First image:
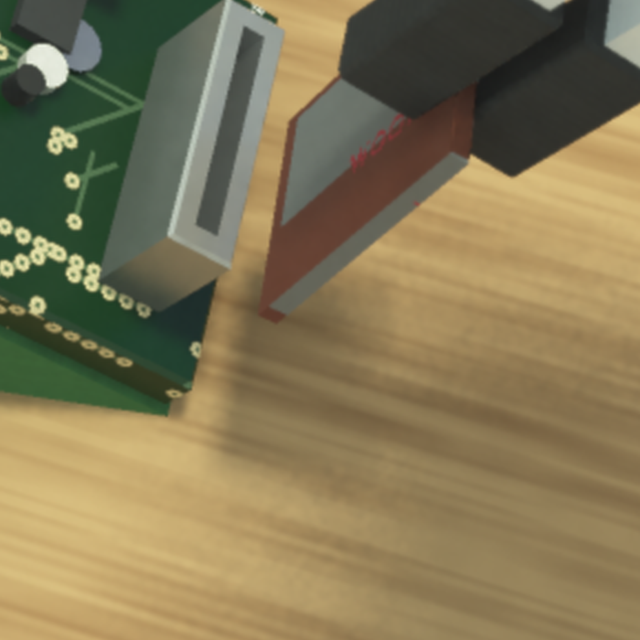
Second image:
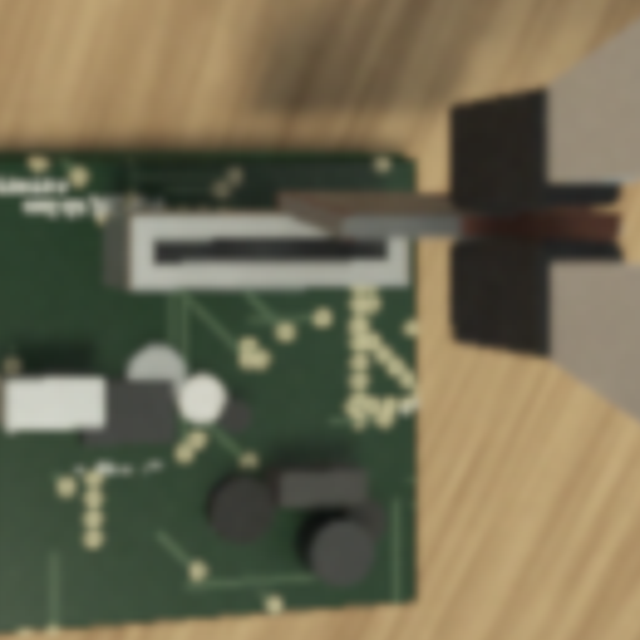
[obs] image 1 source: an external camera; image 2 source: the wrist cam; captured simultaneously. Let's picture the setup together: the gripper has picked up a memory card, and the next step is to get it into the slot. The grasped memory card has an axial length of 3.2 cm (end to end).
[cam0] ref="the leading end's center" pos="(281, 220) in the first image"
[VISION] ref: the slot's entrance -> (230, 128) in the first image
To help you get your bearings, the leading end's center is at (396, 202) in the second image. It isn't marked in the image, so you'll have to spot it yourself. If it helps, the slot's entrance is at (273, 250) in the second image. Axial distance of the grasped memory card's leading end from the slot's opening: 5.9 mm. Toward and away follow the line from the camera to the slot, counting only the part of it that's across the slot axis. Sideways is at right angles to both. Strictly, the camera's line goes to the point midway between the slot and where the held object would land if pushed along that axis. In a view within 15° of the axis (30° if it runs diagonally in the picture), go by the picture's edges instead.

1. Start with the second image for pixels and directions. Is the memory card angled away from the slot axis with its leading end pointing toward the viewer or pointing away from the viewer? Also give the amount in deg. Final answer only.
Away, 6 deg
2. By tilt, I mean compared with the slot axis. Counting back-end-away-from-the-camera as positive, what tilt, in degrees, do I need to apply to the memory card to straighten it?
6 degrees
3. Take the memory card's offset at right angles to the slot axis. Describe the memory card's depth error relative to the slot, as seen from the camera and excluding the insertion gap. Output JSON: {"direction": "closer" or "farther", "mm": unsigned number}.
{"direction": "farther", "mm": 11}
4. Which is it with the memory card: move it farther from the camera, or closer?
Move it closer to the camera, 11 mm.
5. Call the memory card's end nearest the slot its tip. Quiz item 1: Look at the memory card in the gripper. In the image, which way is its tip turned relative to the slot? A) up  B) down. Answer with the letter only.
A
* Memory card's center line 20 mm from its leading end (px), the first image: (395, 119)
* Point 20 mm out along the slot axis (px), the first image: (346, 50)
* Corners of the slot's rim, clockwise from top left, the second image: (153, 238), (388, 235), (388, 261), (153, 265)
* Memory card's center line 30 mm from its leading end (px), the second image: (479, 224)
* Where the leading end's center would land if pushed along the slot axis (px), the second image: (376, 202)
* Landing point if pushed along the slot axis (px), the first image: (248, 241)
